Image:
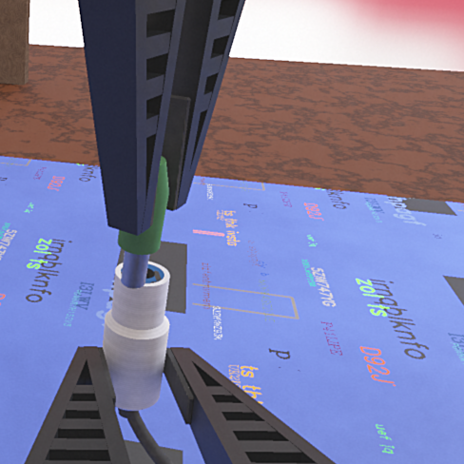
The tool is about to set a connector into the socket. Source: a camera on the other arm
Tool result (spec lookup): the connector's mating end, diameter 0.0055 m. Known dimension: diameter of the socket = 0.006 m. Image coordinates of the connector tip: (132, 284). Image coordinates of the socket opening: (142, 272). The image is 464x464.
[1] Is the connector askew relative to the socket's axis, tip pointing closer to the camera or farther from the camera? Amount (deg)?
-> Farther, 6°

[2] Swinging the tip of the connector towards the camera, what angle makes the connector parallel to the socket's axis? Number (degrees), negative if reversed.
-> 6

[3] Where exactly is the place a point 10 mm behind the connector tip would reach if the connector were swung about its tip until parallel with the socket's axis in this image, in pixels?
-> (136, 245)

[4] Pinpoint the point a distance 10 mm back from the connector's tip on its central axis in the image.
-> (137, 247)

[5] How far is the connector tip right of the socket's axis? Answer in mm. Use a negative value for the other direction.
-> -2.0

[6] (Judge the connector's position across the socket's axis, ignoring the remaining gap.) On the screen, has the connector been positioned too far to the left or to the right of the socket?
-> It has been positioned too far to the left.

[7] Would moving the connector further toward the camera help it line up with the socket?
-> No

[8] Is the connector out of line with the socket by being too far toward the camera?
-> Yes

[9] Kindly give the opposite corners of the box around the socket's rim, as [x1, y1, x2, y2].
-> [129, 267, 155, 279]

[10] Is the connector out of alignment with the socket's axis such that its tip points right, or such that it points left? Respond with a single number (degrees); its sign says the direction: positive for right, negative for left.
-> -2

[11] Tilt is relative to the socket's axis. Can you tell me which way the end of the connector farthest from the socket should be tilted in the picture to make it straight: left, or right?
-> Left

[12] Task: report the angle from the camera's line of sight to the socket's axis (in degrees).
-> 62°

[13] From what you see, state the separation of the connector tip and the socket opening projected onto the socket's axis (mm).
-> 1.0 mm

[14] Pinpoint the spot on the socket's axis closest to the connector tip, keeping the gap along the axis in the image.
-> (142, 269)
